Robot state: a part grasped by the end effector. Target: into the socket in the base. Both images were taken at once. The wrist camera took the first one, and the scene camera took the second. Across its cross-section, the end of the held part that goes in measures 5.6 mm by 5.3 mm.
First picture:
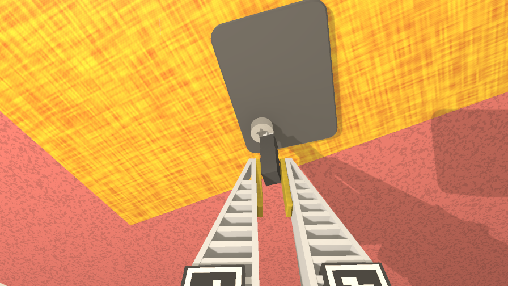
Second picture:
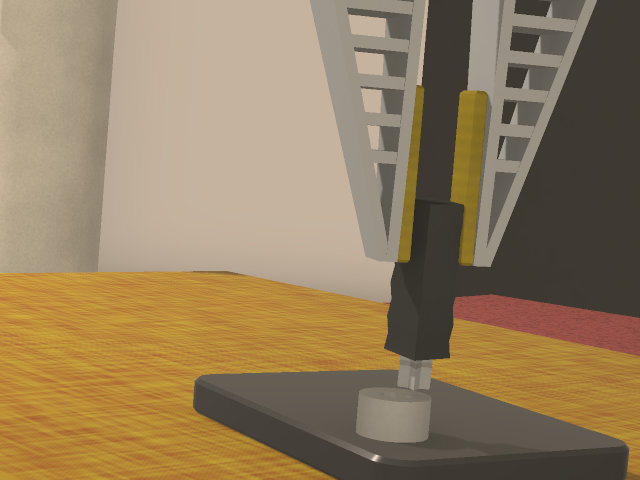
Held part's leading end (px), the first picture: (268, 134)
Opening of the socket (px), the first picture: (262, 133)
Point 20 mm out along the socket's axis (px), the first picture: (263, 155)
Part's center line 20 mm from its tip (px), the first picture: (270, 159)
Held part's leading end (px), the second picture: (413, 386)
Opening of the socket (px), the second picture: (395, 394)
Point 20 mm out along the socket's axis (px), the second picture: (405, 278)
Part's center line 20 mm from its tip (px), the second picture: (425, 272)
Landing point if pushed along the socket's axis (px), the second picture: (412, 395)
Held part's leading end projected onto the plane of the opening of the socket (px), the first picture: (268, 133)
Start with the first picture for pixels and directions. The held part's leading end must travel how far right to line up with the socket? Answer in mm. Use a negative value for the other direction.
-3.1
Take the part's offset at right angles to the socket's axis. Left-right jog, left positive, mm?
3.1 mm
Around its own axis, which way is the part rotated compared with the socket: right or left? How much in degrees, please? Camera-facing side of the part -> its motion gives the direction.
3° left
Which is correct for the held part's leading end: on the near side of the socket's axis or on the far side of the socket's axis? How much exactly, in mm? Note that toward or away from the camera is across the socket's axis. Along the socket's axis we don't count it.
0.3 mm to the far side
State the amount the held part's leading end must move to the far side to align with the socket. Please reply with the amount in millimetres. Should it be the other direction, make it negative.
-0.3
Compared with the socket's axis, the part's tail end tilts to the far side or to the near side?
Far side
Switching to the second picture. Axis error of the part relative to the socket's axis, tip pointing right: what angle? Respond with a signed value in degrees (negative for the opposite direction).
-1
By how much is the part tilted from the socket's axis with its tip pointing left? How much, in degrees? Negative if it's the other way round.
1
